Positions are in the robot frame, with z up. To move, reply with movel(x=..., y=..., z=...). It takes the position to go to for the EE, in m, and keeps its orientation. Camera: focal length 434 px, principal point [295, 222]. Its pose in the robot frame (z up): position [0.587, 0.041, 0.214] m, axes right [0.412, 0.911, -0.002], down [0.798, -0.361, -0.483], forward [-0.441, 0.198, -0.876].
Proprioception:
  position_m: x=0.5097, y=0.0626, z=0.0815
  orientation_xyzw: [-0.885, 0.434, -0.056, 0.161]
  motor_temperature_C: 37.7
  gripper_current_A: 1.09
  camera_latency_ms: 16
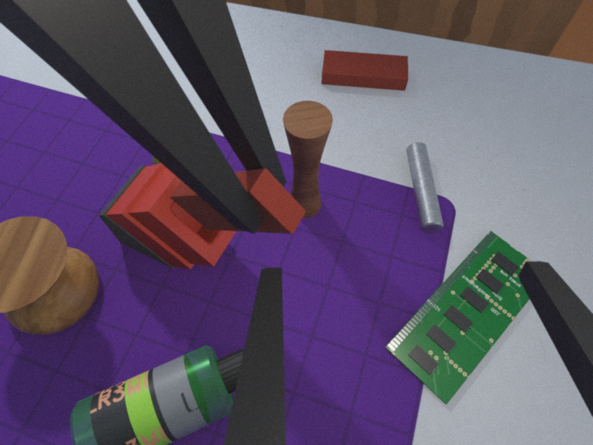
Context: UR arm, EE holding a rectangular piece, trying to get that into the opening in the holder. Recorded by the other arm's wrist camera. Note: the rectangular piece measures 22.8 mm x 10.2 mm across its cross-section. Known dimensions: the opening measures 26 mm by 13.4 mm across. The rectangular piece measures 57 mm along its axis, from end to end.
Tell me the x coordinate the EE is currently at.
0.5097
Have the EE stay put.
movel(x=0.5097, y=0.0626, z=0.0815)
